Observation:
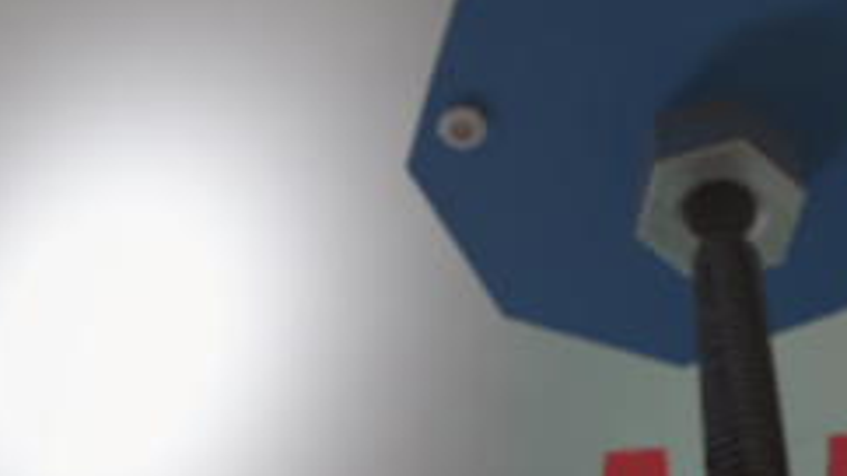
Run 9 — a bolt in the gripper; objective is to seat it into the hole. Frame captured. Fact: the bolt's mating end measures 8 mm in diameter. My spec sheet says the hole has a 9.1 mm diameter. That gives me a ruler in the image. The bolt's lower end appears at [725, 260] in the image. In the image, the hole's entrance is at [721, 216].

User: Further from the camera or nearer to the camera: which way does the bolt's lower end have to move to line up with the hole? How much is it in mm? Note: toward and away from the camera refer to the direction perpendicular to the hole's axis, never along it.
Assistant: 0 mm

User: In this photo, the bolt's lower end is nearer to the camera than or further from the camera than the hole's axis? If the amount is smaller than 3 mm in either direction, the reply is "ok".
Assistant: ok

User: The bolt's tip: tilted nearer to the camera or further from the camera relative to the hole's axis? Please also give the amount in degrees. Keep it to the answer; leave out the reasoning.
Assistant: 0 degrees
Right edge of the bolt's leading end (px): [759, 257]
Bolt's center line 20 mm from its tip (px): [737, 370]
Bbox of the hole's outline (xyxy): [682, 183, 759, 248]
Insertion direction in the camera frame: [0.02, -0.70, 0.71]
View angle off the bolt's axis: 34 degrees
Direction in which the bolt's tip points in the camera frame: [0.02, -0.70, 0.71]
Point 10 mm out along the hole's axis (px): [726, 262]
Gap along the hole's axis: 10 mm
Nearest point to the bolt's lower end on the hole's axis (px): [726, 263]
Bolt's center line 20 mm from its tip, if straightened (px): [737, 370]
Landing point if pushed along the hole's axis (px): [720, 213]
